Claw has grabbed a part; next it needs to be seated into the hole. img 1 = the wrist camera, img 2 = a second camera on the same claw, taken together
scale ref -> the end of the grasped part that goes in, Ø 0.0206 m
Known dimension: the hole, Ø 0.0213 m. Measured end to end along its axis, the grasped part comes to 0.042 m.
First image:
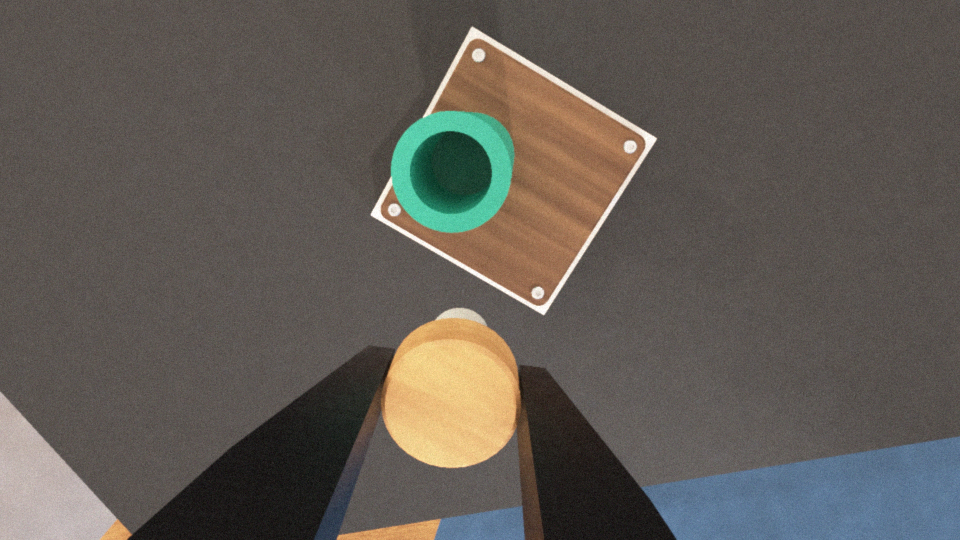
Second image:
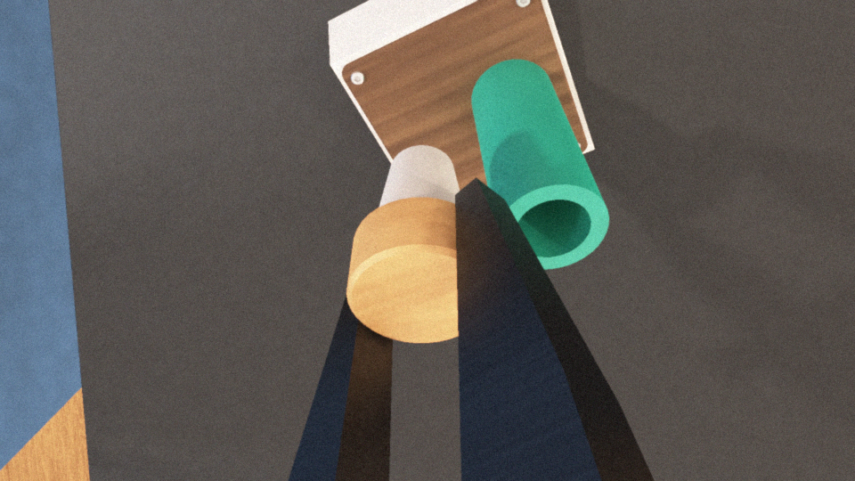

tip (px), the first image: [459, 336]
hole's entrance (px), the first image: [450, 173]
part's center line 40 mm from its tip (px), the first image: [451, 402]
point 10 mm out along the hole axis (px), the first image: [446, 176]
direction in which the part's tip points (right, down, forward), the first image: [0.01, -0.25, 0.97]
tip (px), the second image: [422, 172]
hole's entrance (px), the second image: [552, 229]
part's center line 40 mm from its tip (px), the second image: [420, 293]
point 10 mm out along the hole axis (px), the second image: [560, 253]
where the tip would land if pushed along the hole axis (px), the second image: [421, 164]
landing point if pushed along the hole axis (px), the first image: [461, 332]
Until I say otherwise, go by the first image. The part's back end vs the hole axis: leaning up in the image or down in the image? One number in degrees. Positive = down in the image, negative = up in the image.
1
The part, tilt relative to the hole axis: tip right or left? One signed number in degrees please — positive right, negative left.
-3
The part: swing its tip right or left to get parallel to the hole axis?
right
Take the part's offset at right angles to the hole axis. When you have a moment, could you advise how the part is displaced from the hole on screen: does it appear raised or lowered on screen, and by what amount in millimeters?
Lowered, 43.1 mm
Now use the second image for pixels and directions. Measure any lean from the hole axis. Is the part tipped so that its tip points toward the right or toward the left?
Its tip points toward the right.
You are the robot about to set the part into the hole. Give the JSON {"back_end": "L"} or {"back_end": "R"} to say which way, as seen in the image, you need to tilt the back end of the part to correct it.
{"back_end": "R"}
